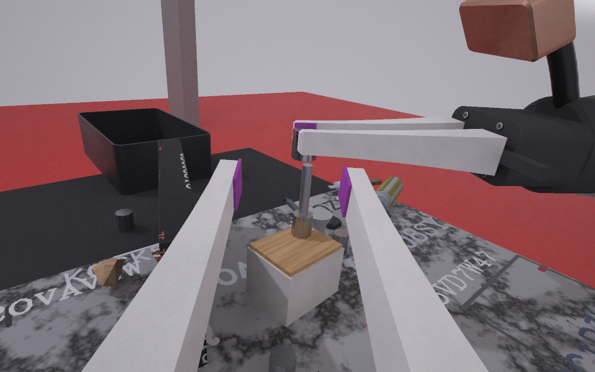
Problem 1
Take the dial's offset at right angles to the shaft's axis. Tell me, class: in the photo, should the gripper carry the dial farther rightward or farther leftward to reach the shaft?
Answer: It should carry it farther rightward.
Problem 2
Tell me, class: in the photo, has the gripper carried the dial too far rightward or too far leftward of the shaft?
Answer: It has carried it too far leftward.
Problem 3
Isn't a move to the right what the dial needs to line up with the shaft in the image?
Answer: Yes
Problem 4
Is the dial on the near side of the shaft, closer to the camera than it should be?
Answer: Yes
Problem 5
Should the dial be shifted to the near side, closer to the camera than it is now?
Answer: No
